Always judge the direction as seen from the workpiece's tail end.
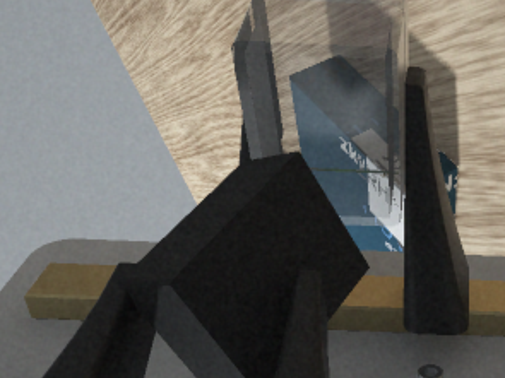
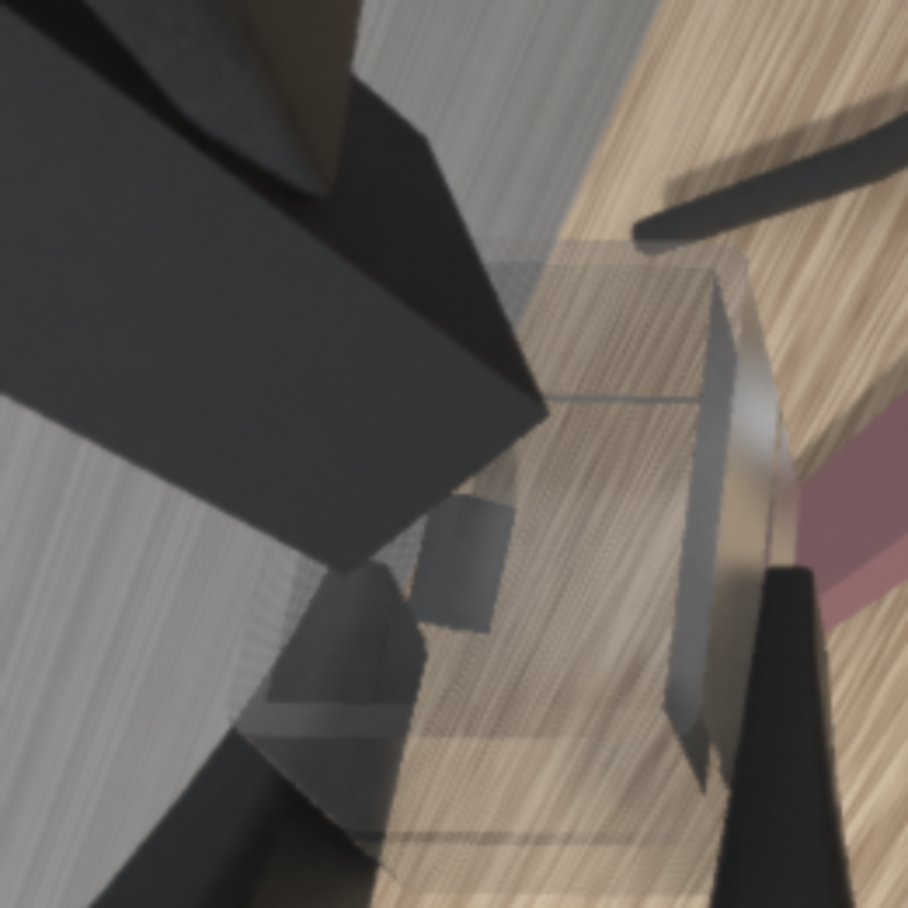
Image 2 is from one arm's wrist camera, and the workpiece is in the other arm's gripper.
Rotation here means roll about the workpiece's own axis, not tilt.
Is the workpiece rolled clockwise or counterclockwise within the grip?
counterclockwise
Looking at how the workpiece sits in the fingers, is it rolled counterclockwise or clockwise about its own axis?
counterclockwise
